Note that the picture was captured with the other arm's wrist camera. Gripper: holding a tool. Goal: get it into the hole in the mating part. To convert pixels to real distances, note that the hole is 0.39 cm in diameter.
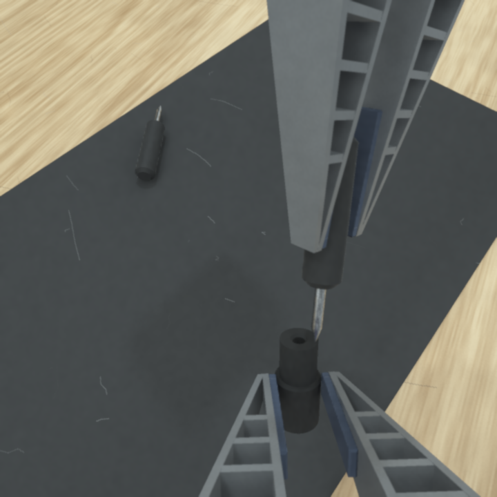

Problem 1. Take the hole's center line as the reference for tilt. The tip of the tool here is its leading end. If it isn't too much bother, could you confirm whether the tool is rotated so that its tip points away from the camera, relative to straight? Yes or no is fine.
No
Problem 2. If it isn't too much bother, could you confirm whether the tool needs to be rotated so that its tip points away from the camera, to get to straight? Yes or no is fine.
Yes
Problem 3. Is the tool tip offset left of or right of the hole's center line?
right
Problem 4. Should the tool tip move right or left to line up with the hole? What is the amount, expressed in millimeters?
4.9 mm left
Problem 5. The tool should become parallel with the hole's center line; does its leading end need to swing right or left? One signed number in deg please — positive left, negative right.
-3
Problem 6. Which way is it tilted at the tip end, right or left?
left
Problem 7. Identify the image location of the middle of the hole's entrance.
(298, 338)
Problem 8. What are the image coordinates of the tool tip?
(314, 342)
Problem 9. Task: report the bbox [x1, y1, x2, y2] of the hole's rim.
[292, 335, 305, 342]
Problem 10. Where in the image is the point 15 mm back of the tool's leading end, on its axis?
(319, 295)
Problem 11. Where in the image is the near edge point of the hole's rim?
(298, 342)
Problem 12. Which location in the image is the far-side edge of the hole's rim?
(299, 335)
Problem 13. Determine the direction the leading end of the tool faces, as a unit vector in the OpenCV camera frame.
[-0.06, 0.97, 0.23]
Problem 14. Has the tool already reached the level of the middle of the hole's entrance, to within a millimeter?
yes
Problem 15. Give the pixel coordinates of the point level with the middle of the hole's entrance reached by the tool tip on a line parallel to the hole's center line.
(314, 342)
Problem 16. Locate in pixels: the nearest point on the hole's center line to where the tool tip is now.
(298, 338)
